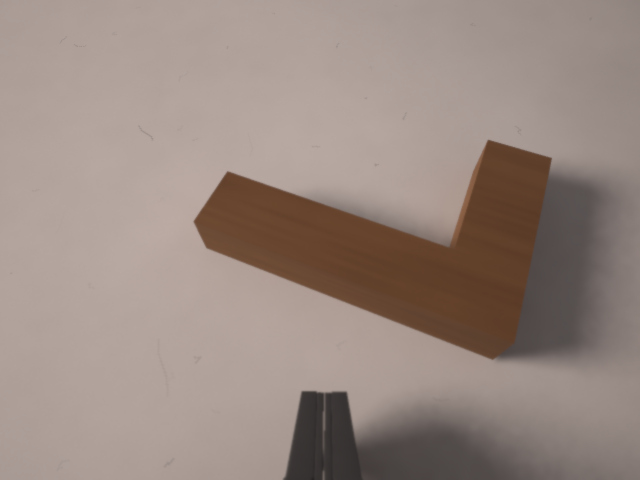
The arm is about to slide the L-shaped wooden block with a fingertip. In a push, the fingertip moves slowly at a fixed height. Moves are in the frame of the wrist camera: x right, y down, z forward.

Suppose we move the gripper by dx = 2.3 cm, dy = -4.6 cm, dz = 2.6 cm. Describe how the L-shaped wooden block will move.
It slides along with almost no turn.

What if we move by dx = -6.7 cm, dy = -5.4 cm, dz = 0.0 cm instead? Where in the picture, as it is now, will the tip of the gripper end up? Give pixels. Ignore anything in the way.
(96, 241)

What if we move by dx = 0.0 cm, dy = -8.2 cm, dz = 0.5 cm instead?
(323, 148)

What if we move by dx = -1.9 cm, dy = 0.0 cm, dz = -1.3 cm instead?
(250, 445)

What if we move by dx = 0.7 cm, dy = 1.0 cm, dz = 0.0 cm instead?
(346, 457)

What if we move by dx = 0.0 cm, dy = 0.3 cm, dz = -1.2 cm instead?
(324, 456)
